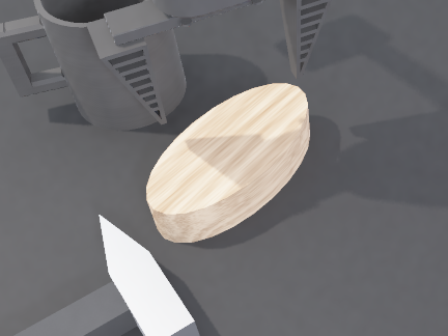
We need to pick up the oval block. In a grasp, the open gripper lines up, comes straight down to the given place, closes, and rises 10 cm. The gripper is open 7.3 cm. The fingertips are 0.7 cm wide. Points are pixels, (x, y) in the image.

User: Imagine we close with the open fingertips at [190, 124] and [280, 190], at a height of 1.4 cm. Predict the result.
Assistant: It's held firmly, and lifts cleanly.
